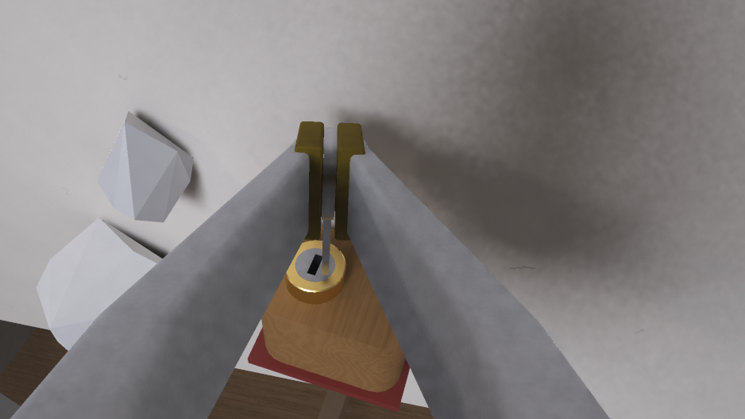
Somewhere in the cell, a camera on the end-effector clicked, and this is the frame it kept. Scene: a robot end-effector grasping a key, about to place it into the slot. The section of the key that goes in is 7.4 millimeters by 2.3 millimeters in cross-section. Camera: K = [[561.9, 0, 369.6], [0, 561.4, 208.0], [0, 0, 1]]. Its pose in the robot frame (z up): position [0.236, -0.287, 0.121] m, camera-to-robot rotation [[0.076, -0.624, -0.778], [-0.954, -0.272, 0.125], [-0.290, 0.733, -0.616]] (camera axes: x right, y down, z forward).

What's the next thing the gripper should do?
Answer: Swing the key's rear end 3.2° toward the viewer, pivoting on its tip. Turn it 18.2° clockwise, as seen from its rear end. Move the key 3 mm to the left and 5 mm away from the viewer. Then push it straight in.
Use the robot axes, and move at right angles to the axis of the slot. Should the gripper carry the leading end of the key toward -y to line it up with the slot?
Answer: No
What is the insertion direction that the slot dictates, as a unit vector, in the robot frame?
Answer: [-1.00, 0.00, 0.00]
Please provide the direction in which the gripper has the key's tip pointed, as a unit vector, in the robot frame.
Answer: [-1.00, -0.01, 0.06]
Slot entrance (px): (315, 264)
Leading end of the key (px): (325, 272)
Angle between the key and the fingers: 65.6°
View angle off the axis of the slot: 32.9°
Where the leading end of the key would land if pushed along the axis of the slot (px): (325, 276)
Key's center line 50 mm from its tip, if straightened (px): (327, 168)
